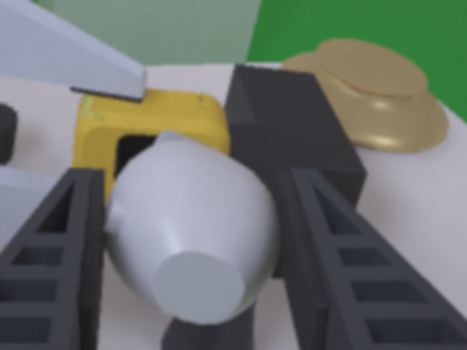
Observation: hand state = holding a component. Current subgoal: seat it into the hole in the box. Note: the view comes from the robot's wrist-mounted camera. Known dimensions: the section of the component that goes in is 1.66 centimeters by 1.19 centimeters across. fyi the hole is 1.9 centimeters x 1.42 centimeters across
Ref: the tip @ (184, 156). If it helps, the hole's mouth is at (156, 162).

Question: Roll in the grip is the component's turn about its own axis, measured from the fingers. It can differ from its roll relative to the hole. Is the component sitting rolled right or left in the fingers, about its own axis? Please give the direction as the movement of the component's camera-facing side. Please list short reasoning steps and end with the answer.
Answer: Across its tip, its midline runs from (158, 145) to (210, 167)
Square in the fingers, that would run from (155, 156) to (213, 156)
So it's rolled about 25° right
Final answer: right
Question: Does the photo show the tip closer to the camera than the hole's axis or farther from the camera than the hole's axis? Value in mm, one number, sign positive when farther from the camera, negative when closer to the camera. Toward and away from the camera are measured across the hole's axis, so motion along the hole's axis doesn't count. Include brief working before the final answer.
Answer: Tip at (184, 156), hole at (156, 162)
Gap along the axis ≈ 16.5 mm
Pushed straight in, it lands at (181, 117)
Its miss has a component of 44.5 px closer to the camera
Scale that way ≈ 3.5 px/mm
Offset = 44.5 / 3.5 = 12.7 mm
Final answer: -12.7
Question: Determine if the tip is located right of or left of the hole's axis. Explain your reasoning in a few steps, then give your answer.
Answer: Tip at (184, 156), hole at (156, 162)
Gap along the axis ≈ 16.5 mm
Pushed straight in, it lands at (181, 117)
Its miss has a component of 27.1 px right
Scale that way ≈ 4.05 px/mm
Offset = 27.1 / 4.05 = 6.7 mm
Final answer: right
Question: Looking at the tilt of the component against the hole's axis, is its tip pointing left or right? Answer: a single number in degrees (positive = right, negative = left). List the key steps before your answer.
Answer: Tip at (184, 156)
30 mm back along its center line: (192, 239)
If it were straight, that would be at (191, 248)
The difference has a component of 1.9 px right
At about 5.31 px/mm, that's 1.9 / 5.31 = 0.4 mm
Its back end leans asin(0.4 / 30) = 1° that way, so its tip points left
Final answer: -1
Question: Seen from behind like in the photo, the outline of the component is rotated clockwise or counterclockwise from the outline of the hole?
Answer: clockwise
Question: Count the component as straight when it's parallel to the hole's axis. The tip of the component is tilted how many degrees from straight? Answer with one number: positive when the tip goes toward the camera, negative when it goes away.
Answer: -4°
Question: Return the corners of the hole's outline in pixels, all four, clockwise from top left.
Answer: (120, 135), (197, 141), (190, 189), (116, 184)
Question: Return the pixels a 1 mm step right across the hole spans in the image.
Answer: 4.0
